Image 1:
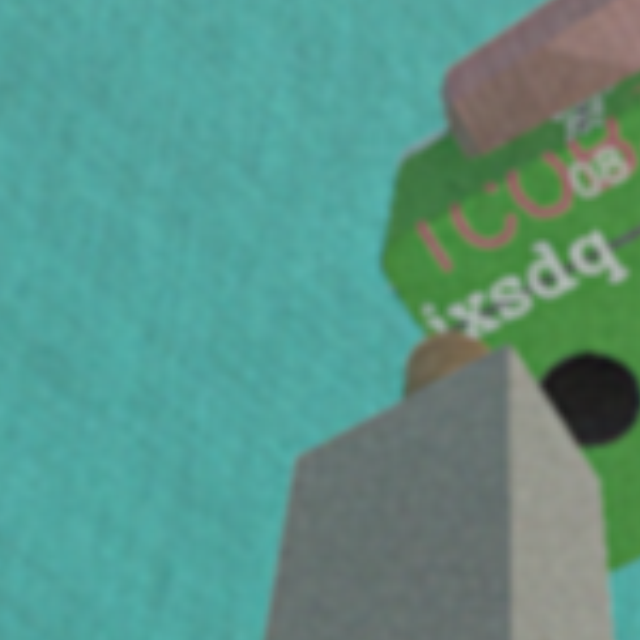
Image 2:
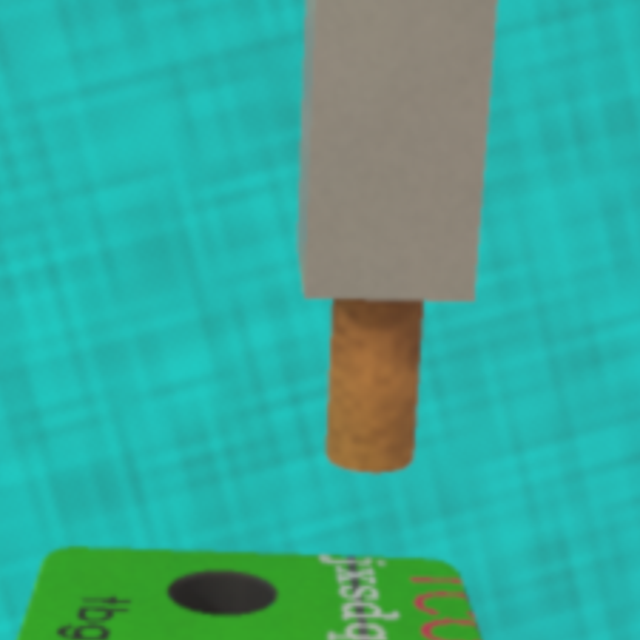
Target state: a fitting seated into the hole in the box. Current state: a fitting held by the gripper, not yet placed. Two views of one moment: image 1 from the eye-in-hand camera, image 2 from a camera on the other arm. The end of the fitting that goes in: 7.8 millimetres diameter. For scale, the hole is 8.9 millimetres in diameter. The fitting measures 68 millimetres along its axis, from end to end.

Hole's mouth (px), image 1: (589, 400)
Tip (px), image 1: (451, 372)
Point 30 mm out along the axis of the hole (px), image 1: (594, 577)
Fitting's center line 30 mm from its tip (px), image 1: (443, 559)
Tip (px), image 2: (369, 458)
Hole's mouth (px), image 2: (222, 592)
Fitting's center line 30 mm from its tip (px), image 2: (388, 113)
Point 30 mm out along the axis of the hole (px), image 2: (234, 251)
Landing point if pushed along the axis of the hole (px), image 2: (362, 569)
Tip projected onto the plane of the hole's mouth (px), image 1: (456, 318)
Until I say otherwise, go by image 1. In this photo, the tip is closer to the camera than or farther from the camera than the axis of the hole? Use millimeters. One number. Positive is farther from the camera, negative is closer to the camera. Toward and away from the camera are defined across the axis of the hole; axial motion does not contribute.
-7.5
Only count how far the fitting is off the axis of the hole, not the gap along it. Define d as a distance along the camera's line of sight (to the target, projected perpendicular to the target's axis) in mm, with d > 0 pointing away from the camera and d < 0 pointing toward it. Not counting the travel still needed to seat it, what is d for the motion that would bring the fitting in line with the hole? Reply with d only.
7.5
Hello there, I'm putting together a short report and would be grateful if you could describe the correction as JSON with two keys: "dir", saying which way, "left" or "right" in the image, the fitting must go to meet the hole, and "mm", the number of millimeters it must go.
{"dir": "right", "mm": 11.8}
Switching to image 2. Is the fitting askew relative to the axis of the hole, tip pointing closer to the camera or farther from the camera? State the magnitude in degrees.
Farther, 1°
